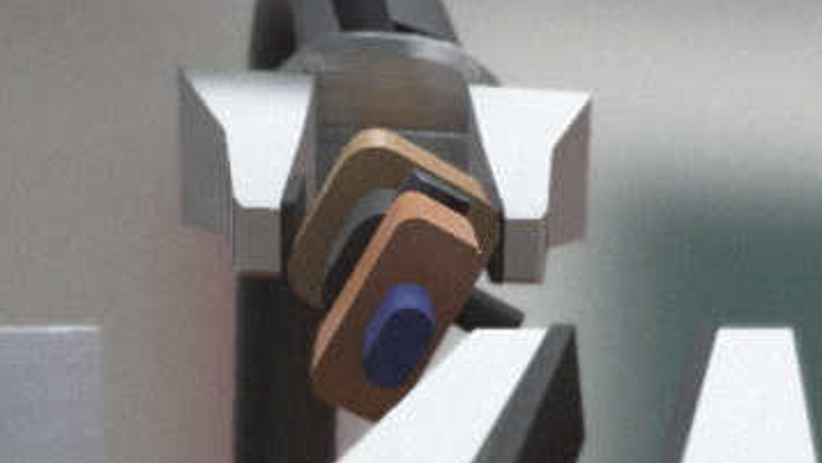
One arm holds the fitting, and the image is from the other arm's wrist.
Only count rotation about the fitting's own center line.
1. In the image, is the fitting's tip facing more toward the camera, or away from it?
Toward

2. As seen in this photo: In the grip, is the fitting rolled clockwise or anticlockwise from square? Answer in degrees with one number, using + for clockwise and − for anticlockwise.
+28

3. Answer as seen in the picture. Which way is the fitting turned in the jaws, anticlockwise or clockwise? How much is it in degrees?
28 degrees clockwise
